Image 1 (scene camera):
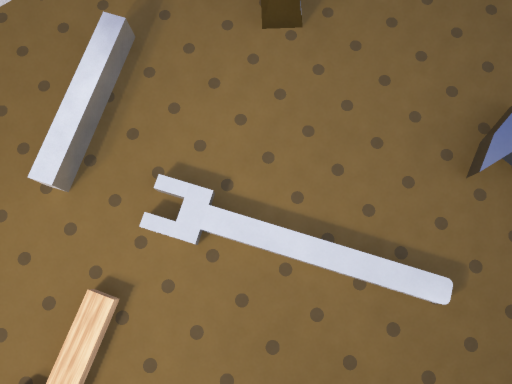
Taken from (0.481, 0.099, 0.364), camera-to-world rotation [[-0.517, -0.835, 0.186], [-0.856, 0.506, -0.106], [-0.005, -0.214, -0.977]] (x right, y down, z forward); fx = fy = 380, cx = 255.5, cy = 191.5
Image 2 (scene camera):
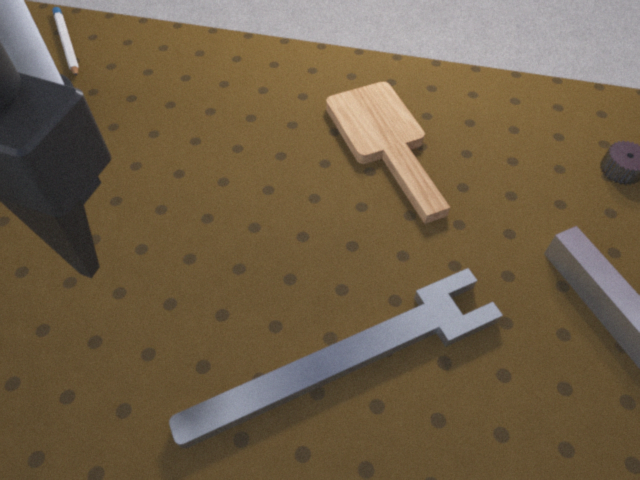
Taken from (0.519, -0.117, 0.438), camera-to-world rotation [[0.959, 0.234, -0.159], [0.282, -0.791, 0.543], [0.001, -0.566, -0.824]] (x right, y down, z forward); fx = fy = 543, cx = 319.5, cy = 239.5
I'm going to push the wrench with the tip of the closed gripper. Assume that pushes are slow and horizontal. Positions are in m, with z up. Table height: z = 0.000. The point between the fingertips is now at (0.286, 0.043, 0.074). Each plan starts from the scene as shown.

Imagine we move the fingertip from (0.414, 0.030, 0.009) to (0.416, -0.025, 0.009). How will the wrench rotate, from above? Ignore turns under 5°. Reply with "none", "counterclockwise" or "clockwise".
counterclockwise

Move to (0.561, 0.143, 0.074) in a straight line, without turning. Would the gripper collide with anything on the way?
No.

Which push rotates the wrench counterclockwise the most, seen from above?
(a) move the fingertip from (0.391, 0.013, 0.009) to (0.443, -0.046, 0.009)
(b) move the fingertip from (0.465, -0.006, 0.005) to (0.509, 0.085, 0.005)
(a)
